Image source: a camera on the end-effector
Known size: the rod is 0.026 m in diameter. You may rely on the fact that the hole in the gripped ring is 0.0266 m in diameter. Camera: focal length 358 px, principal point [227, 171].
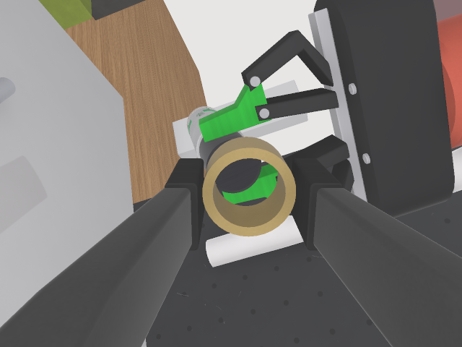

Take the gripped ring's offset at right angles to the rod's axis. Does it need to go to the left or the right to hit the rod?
left

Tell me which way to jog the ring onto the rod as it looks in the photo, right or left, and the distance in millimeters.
Left, 2.3 millimeters

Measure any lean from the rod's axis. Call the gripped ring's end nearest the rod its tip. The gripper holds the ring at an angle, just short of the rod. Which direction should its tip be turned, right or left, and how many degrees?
Left, 10 degrees

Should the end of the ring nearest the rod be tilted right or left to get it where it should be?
left

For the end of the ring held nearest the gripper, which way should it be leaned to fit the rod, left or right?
right
